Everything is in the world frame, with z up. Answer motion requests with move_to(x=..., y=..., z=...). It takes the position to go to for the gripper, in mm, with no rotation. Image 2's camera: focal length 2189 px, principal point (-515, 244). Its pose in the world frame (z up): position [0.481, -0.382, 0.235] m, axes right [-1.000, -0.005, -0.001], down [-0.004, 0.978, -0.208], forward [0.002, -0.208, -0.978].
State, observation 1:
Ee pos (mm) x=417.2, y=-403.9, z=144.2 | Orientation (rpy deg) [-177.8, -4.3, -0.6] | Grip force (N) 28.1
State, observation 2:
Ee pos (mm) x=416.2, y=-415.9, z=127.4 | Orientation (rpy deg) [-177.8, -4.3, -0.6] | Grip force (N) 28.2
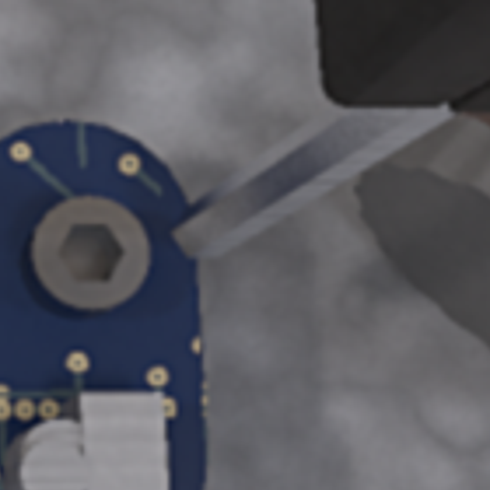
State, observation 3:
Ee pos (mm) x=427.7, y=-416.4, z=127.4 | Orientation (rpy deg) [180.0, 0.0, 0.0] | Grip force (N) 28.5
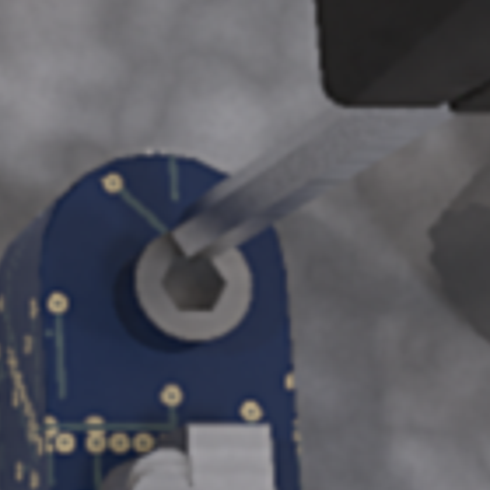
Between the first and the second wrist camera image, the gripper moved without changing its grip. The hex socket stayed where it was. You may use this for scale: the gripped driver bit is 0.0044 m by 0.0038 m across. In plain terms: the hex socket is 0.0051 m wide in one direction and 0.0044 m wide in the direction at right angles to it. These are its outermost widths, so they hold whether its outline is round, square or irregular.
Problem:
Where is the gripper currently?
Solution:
x=427.7, y=-416.4, z=127.4
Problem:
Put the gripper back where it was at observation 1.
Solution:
move_to(x=417.2, y=-403.9, z=144.2)
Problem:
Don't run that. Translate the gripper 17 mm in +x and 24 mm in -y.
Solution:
move_to(x=444.7, y=-440.4, z=127.4)
